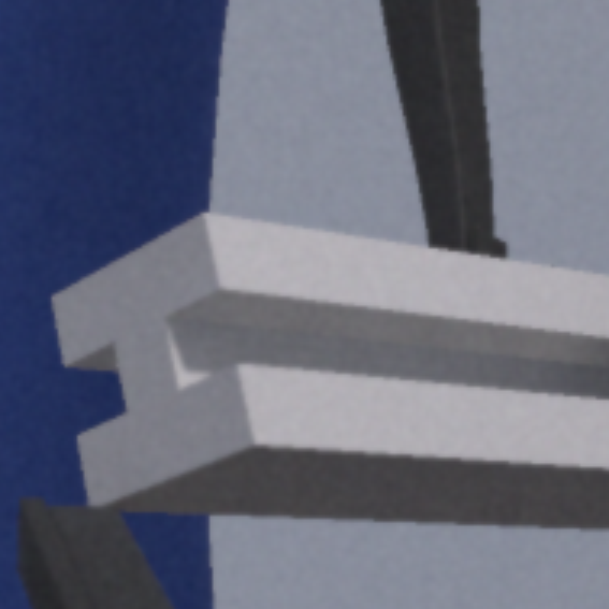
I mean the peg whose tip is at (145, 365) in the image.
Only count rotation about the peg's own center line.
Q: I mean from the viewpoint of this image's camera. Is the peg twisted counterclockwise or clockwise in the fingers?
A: Counterclockwise

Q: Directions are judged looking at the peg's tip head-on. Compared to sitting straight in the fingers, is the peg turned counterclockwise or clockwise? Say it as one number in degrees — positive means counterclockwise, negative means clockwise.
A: 7.1
